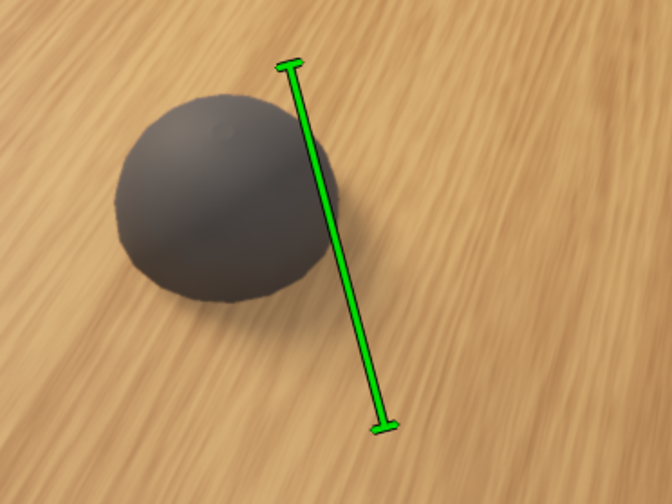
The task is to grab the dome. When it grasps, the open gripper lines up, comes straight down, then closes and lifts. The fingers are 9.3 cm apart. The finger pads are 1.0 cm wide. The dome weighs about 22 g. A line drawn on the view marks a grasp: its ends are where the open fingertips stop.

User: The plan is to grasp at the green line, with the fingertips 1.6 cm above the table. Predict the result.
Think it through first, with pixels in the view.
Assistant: Open fingertips: (289, 65) and (384, 427)
Way in: clear.
The fingers overlap it by 0.5 cm from their tips.
They only catch its edge, so the first finger pushes it aside.
Answer: A finger catches its edge, and pushes it aside.
